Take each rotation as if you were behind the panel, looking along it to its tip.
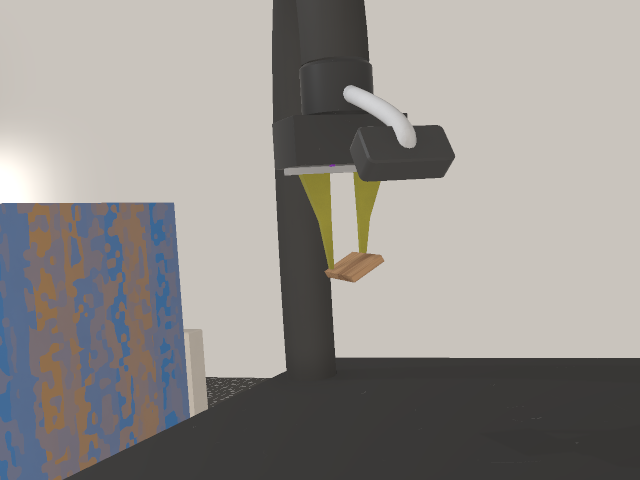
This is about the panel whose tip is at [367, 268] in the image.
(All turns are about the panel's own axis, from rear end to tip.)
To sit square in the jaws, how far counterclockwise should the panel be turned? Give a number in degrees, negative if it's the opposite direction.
28.8
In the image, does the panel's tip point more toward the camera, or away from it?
toward
